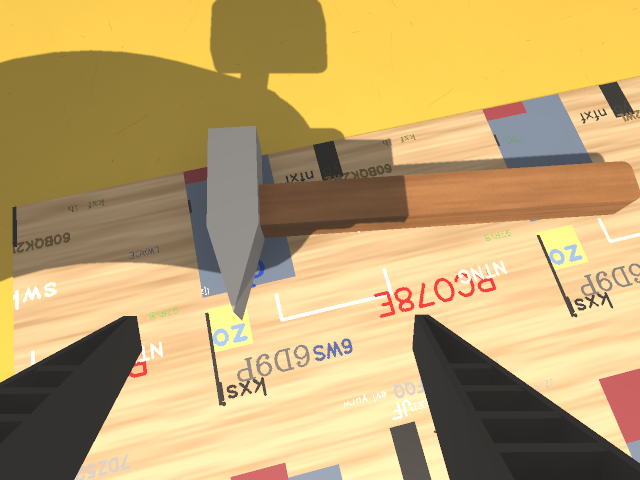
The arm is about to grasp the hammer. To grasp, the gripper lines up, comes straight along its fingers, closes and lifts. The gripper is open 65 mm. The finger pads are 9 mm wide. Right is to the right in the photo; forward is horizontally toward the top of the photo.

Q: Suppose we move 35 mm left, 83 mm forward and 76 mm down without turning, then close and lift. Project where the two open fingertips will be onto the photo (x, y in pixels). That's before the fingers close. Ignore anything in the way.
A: (150, 173) and (291, 172)

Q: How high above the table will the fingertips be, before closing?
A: 37 mm

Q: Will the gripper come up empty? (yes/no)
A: yes

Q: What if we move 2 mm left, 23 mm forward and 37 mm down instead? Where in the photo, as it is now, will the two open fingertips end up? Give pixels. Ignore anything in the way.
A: (184, 280) and (380, 279)

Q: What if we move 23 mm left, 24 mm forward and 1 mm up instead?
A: (59, 236) and (316, 235)

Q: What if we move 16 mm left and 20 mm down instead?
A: (109, 343) and (342, 342)

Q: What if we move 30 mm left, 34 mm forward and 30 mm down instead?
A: (97, 241) and (296, 240)

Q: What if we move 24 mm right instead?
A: (239, 333) and (513, 331)

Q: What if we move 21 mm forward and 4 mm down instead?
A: (155, 255) and (403, 254)

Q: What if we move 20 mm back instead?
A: (127, 424) and (419, 422)

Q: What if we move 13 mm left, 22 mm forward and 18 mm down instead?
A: (128, 265) and (350, 263)
